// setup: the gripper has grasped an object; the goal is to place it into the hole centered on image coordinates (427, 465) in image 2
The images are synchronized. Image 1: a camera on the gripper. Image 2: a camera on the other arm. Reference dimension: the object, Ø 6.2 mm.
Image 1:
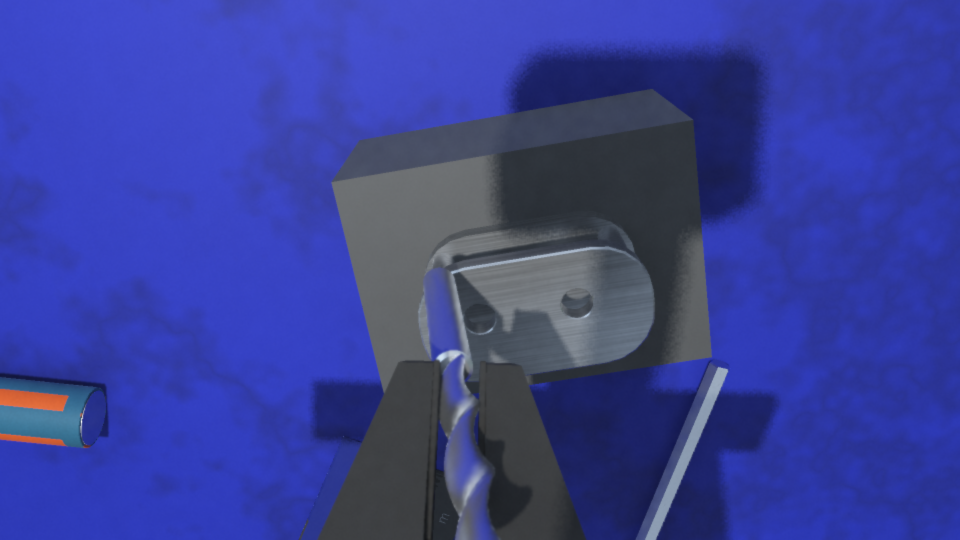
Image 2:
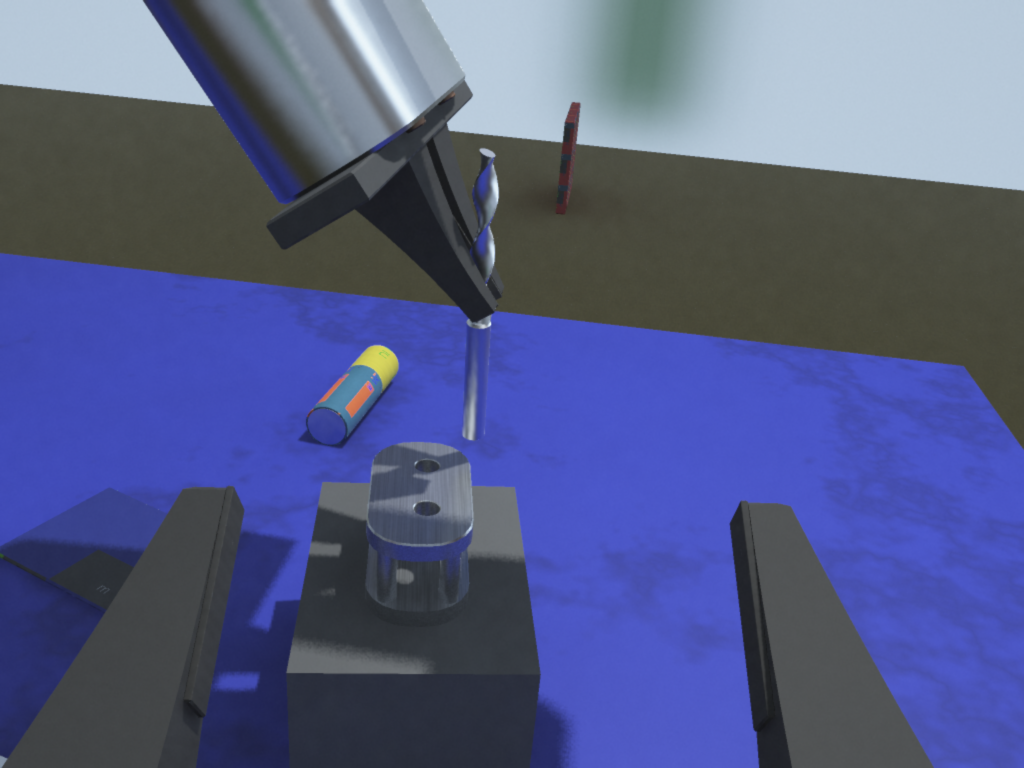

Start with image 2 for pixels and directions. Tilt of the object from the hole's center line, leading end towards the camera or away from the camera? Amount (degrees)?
away, 6.2°

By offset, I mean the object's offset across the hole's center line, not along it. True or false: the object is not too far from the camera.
False

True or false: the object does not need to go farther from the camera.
True

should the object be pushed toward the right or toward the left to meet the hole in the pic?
toward the left

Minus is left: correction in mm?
-11.9 mm
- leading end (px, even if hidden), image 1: [438, 281]
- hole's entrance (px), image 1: [479, 319]
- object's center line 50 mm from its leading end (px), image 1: [461, 420]
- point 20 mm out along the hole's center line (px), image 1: [479, 365]
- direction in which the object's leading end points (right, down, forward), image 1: [-0.11, -0.36, 0.93]
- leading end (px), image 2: [473, 435]
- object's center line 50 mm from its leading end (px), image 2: [481, 270]
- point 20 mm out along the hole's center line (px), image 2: [430, 399]
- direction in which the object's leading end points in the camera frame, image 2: [-0.06, 0.84, 0.54]
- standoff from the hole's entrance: 6.4 mm
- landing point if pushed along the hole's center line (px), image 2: [471, 455]
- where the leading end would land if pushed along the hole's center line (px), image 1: [440, 269]
